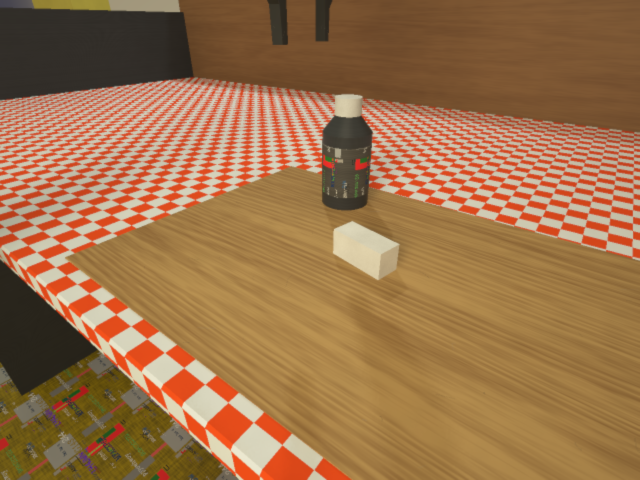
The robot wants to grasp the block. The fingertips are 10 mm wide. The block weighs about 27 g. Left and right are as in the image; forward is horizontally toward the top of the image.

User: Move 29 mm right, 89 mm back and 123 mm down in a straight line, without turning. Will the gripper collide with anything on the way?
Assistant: No
